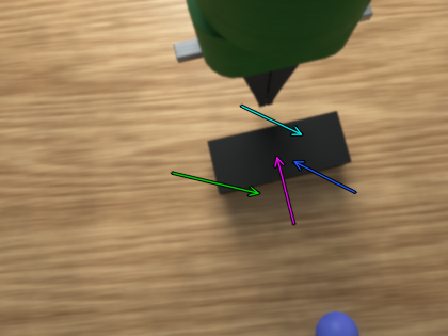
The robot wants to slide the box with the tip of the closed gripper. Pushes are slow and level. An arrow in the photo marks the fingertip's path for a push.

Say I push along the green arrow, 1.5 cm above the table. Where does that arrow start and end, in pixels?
From [172, 173] to [258, 193]

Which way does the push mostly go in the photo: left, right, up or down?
right

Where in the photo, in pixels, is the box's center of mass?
[277, 154]

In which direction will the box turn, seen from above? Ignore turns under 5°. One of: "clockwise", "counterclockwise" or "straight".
counterclockwise
